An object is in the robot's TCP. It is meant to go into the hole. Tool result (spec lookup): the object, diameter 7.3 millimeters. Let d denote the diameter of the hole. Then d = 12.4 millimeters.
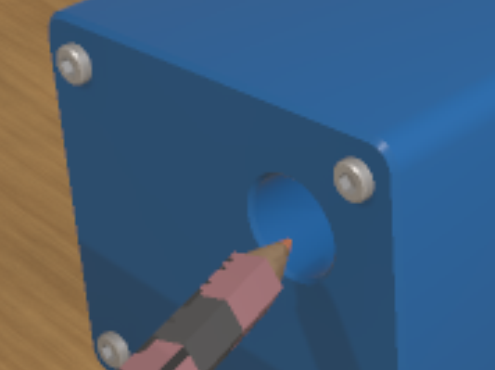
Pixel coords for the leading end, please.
(289, 241)

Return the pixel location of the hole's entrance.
(290, 229)

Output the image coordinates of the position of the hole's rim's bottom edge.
(318, 277)

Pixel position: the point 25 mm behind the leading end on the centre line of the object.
(193, 342)

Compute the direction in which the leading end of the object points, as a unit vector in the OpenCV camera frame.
[0.28, -0.51, 0.81]

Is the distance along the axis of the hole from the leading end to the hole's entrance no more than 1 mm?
yes

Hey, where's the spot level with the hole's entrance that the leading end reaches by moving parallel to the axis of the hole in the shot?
(290, 240)

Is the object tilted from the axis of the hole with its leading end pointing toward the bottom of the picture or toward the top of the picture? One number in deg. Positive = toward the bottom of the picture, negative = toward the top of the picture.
-9

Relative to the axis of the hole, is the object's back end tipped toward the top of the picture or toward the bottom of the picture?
down

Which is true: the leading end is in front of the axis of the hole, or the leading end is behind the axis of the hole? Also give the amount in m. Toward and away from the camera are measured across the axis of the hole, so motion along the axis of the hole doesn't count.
behind, 0.0010 m

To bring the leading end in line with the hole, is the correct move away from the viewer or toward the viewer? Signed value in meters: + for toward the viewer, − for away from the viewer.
0.0010

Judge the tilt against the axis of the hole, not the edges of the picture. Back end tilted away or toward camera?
toward
